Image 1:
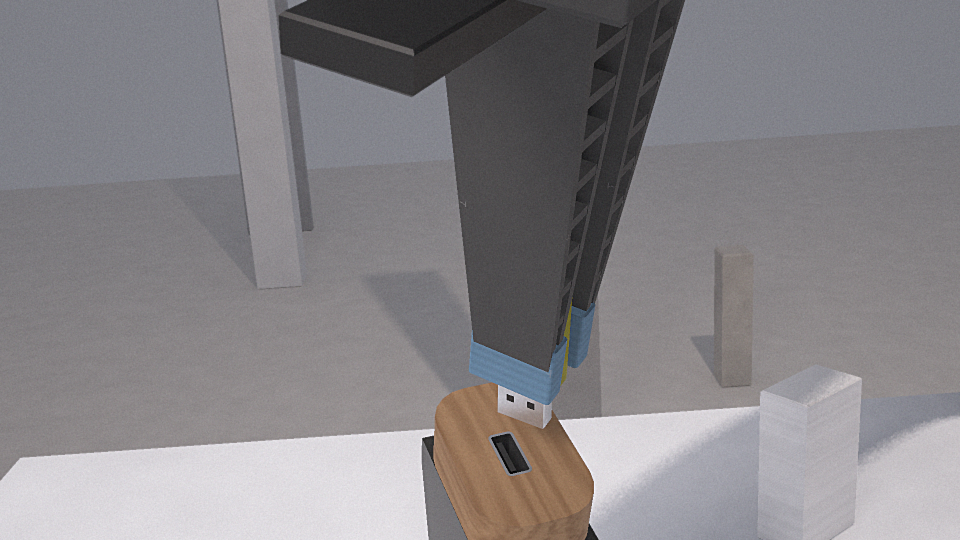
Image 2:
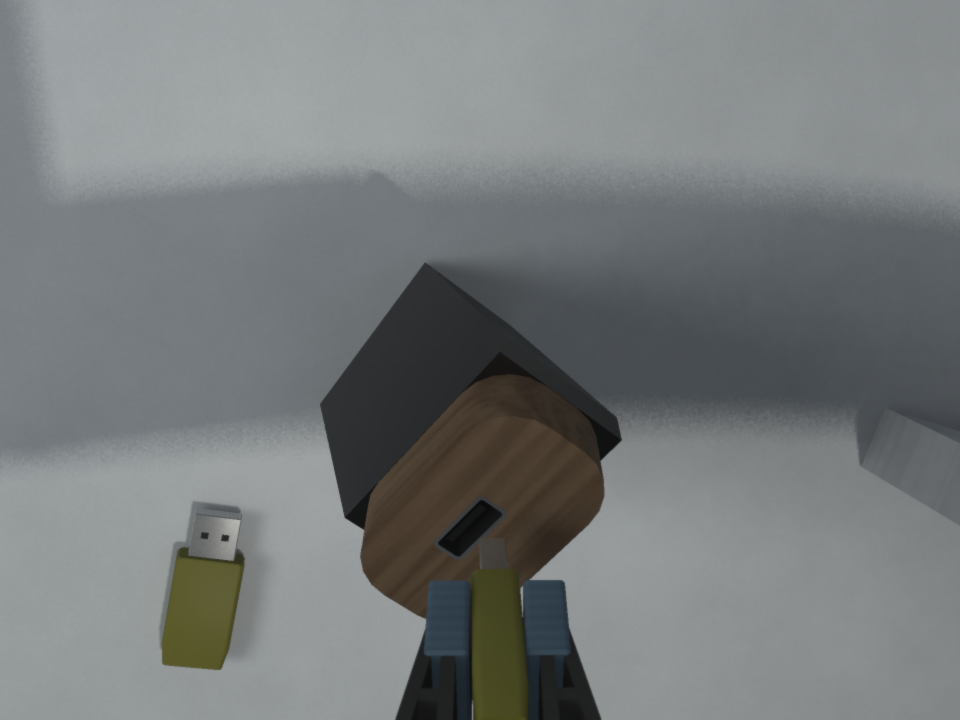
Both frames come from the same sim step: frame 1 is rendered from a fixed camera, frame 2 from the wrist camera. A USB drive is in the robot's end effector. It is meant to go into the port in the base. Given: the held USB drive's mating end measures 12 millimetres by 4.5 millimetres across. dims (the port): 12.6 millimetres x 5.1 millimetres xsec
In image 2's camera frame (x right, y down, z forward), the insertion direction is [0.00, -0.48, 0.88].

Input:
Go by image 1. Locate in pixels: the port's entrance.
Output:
(509, 453)
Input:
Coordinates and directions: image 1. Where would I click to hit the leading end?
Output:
(524, 415)
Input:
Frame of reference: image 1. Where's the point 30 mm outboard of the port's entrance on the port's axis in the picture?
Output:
(519, 354)
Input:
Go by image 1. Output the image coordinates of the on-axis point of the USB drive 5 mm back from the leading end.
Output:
(524, 398)
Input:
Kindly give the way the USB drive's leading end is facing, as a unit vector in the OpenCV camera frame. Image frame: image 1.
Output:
[-0.01, 0.85, 0.53]
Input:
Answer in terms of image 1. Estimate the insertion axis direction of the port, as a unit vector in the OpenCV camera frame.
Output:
[-0.05, 0.82, 0.57]
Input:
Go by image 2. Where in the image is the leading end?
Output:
(492, 566)
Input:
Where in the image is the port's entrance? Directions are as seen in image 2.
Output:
(469, 528)
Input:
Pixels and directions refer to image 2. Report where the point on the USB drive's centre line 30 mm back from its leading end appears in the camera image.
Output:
(499, 692)
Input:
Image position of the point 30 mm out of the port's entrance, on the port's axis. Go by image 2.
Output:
(467, 650)
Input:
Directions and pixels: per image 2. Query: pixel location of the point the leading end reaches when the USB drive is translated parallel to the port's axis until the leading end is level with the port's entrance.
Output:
(492, 532)
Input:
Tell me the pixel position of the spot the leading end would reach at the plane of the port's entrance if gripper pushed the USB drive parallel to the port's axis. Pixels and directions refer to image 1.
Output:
(521, 444)
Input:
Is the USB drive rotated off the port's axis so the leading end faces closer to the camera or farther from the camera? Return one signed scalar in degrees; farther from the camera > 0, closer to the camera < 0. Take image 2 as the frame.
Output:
3
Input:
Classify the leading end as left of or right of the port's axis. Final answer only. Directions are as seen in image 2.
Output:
right
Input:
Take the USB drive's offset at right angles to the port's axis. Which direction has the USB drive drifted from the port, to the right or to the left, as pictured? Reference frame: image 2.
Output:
It has drifted to the right.
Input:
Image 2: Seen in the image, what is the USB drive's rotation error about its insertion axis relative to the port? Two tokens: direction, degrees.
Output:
anticlockwise 40
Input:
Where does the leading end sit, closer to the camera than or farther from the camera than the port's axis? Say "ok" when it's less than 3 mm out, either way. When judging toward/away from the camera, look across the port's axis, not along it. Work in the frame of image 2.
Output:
ok
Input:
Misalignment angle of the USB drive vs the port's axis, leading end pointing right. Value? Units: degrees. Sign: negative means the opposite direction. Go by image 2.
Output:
-1
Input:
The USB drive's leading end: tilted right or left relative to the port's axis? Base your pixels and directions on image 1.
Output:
right
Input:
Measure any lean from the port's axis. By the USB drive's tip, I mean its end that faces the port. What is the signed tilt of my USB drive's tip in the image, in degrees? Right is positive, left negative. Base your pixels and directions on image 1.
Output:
3°
